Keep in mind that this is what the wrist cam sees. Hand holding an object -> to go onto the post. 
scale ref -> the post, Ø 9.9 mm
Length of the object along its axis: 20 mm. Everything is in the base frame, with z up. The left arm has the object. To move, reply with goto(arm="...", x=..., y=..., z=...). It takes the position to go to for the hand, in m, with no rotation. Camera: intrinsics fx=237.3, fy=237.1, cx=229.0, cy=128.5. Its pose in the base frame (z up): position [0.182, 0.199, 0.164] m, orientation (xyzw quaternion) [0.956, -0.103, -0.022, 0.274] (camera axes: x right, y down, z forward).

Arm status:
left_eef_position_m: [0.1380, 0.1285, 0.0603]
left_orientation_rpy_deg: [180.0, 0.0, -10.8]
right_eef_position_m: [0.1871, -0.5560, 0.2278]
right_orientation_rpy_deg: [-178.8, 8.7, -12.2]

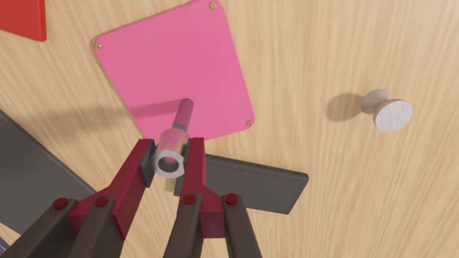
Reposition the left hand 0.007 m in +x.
goto(arm="left", x=0.1450, y=0.1285, z=0.0603)
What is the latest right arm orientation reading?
[-178.8, 8.7, -12.2]
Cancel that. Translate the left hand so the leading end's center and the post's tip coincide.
goto(arm="left", x=0.1380, y=0.1285, z=0.0494)
